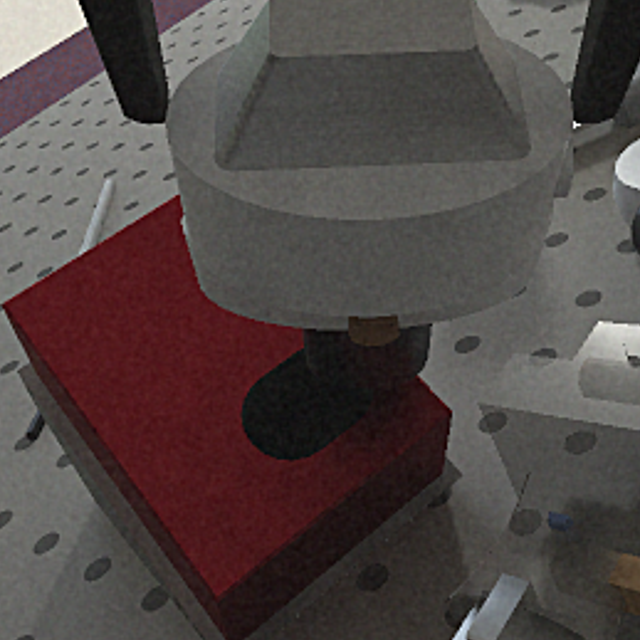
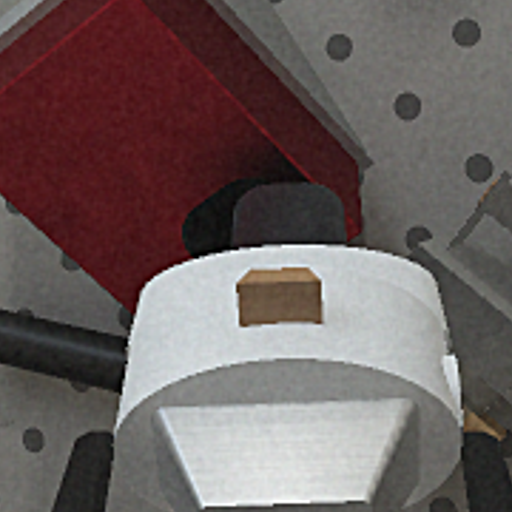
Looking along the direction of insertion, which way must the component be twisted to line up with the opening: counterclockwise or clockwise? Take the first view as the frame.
counterclockwise

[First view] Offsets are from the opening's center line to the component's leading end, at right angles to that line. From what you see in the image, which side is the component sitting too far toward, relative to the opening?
The right

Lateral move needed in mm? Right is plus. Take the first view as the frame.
-9.8 mm

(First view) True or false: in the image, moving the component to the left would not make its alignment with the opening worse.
True

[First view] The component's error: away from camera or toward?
Away from the camera.

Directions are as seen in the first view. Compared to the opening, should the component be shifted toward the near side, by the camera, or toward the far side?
Toward the near side, 5.6 mm.

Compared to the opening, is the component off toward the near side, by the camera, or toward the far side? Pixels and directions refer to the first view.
Toward the far side, 5.6 mm.

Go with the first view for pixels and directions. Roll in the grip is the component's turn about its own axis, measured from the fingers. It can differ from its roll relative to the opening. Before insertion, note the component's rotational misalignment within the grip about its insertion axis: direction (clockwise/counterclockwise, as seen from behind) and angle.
Counterclockwise, 3°

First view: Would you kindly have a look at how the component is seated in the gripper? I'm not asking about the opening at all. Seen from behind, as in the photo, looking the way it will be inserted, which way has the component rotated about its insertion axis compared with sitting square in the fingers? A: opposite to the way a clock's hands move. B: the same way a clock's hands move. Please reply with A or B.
A
